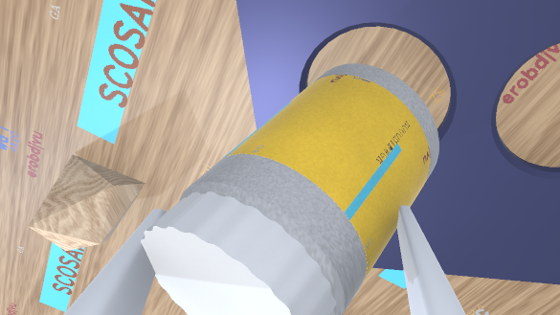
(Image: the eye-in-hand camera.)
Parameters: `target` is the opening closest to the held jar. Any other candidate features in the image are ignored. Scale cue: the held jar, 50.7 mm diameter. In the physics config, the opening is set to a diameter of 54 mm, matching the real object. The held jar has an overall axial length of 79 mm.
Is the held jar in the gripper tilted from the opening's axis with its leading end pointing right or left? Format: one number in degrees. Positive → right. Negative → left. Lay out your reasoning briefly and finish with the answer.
Leading end at (372, 129)
50 mm back along its center line: (292, 222)
If it were straight, that would be at (354, 226)
The difference has a component of 63.7 px left
At about 3.69 px/mm, that's 63.7 / 3.69 = 17.3 mm
Its rear end leans asin(17.3 / 50) = 20° that way, so its leading end points right
Answer: +20
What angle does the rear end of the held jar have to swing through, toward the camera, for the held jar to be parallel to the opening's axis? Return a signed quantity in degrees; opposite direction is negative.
+7
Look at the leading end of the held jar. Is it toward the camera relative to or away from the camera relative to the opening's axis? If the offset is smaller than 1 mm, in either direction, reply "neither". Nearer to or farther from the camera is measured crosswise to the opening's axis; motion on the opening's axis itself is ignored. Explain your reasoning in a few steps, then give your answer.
Leading end at (372, 129), opening at (376, 102)
Gap along the axis ≈ 13.3 mm
Pushed straight in, it lands at (376, 111)
Its miss has a component of 9.0 px away from the camera
Scale that way ≈ 2.41 px/mm
Offset = 9.0 / 2.41 = 3.7 mm
Answer: away
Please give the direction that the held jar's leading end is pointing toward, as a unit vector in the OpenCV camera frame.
[0.46, -0.60, 0.65]
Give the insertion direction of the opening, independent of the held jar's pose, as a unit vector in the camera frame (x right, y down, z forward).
[0.11, -0.62, 0.78]
